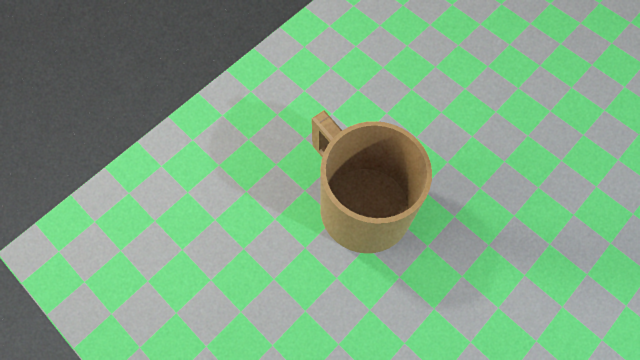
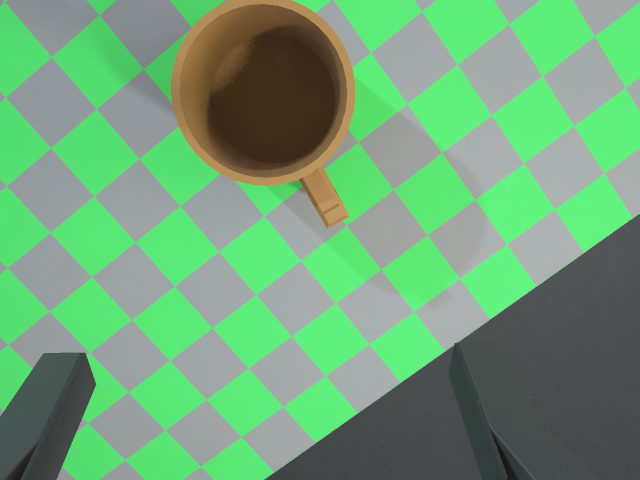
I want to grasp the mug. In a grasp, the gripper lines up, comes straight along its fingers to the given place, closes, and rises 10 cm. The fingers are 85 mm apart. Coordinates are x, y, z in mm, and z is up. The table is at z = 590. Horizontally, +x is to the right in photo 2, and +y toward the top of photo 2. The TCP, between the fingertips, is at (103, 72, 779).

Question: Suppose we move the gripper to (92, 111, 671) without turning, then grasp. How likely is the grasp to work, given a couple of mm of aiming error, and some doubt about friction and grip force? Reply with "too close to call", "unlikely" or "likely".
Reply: unlikely

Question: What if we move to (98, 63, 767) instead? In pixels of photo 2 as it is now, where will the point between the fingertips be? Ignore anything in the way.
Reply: (258, 374)
